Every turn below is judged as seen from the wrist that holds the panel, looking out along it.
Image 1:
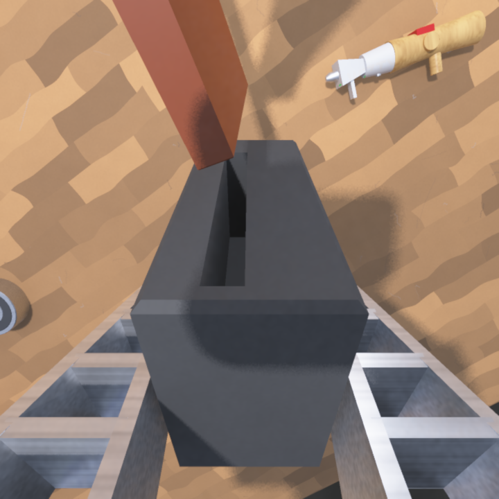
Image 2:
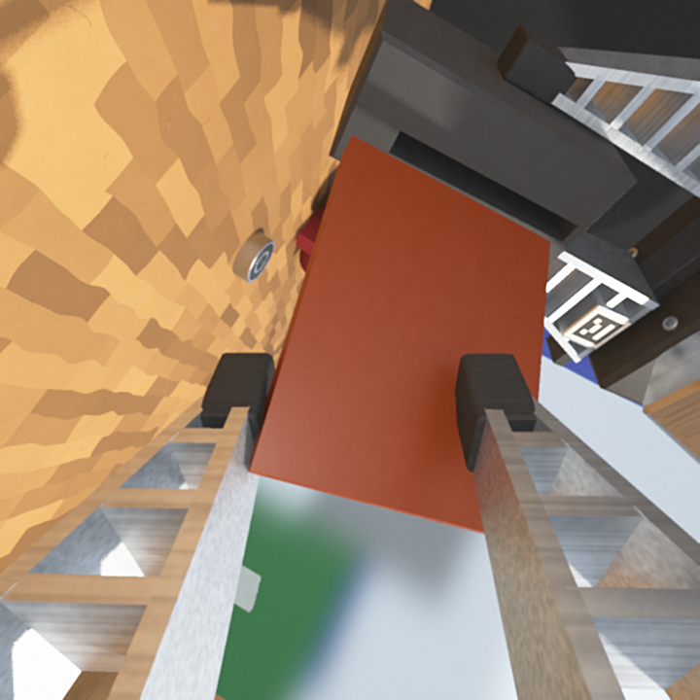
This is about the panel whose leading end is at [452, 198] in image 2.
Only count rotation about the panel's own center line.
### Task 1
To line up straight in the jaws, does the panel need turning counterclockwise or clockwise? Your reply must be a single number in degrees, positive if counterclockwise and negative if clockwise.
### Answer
25
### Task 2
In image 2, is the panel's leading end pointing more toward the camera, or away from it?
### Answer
Away
